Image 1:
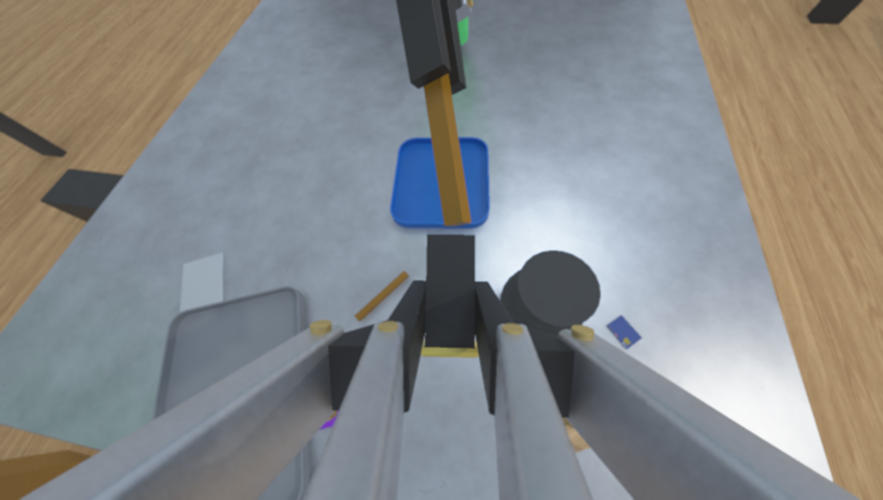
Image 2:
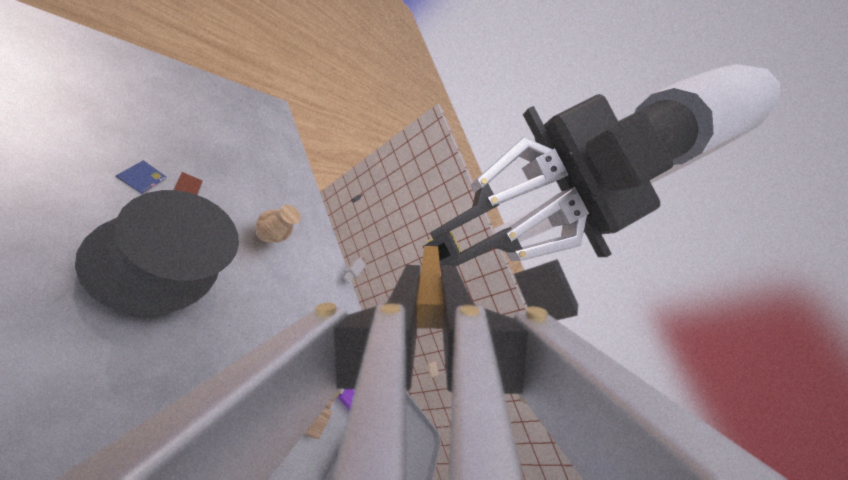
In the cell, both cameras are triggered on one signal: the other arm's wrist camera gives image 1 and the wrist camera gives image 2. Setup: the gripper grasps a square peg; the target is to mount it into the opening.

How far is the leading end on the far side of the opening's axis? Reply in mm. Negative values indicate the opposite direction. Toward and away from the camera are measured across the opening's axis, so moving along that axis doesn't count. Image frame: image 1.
5

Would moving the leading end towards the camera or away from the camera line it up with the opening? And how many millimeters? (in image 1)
Towards, 5 mm
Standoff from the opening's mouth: 6 mm
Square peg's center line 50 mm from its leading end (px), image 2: [430, 280]
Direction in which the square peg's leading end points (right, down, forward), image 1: [0.15, 0.99, -0.05]
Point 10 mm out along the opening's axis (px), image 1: [451, 211]
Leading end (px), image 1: [458, 224]
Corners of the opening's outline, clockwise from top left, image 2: [430, 249], [444, 242], [451, 255], [437, 262]
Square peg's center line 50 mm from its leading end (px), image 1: [439, 104]
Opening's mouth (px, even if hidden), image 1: [451, 237]
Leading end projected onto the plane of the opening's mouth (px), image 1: [457, 238]

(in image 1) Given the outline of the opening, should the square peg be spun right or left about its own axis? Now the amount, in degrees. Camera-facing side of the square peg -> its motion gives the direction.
Right, 29°
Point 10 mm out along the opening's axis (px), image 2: [439, 253]
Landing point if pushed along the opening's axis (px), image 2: [431, 251]
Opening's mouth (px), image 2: [440, 252]
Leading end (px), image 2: [430, 252]

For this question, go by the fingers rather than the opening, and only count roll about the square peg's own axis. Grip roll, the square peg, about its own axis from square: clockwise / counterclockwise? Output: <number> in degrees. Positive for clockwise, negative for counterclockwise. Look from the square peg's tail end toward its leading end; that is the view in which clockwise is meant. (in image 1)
0

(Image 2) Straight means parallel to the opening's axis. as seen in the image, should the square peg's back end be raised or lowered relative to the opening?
it should be raised.

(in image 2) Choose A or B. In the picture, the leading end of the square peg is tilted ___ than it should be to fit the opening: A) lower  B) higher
B

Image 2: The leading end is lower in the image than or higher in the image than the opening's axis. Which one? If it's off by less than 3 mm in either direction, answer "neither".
neither

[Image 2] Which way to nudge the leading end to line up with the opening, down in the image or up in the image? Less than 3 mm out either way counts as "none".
none
